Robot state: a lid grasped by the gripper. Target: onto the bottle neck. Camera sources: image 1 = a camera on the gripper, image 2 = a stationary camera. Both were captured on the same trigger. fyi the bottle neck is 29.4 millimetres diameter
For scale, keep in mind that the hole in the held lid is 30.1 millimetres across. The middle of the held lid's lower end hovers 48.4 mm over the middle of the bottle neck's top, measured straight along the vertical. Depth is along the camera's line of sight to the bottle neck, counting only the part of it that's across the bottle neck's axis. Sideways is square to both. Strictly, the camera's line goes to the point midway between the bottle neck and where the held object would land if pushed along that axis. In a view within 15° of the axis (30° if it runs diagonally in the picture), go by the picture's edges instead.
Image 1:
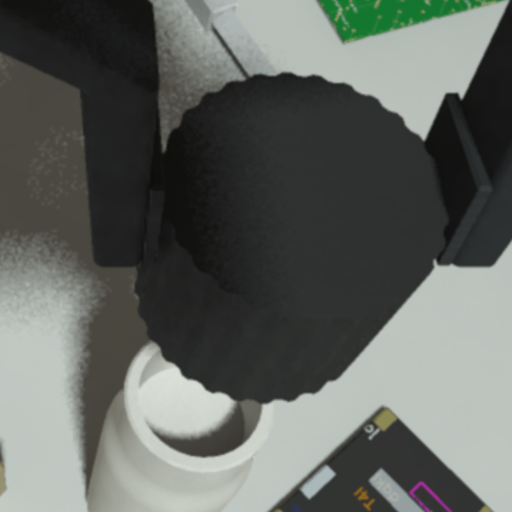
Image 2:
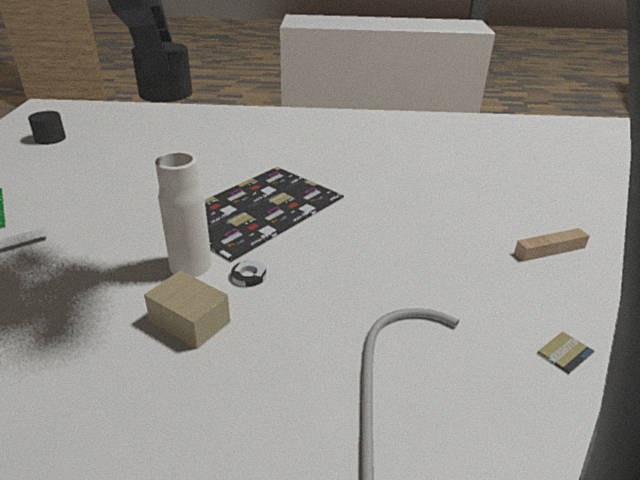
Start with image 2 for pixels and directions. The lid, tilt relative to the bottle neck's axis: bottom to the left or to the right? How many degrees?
0.0 degrees
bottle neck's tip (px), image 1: (200, 395)
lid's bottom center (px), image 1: (252, 290)
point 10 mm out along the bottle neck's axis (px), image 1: (209, 378)
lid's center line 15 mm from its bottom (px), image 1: (275, 243)
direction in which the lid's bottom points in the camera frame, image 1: [-0.04, 0.47, 0.88]
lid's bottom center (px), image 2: (166, 93)
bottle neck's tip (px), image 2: (175, 159)
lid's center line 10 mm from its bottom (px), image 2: (163, 79)
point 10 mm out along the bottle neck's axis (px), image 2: (174, 146)
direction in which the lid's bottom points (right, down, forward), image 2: [-0.02, 0.83, 0.56]
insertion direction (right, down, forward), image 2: [-0.02, 0.83, 0.56]
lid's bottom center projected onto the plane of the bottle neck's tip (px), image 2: (175, 159)
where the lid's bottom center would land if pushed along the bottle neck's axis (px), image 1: (200, 394)
